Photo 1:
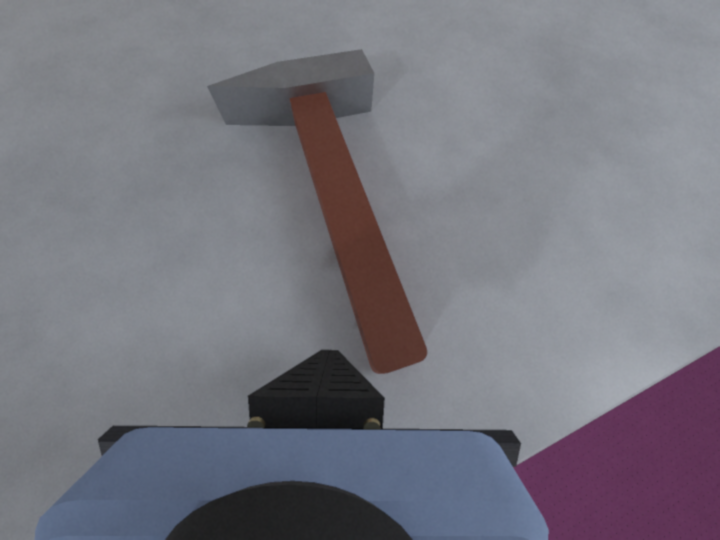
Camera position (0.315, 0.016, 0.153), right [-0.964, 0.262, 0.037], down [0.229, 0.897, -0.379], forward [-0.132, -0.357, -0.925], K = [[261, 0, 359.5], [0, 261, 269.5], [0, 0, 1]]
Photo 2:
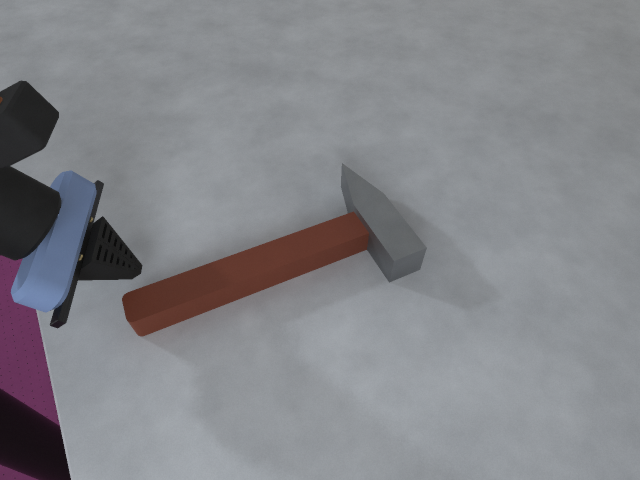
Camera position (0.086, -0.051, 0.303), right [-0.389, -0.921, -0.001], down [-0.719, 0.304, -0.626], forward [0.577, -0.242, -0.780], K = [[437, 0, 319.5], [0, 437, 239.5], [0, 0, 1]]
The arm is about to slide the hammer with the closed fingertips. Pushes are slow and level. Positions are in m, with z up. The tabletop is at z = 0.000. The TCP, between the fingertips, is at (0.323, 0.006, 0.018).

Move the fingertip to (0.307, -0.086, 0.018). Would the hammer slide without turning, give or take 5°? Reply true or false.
true
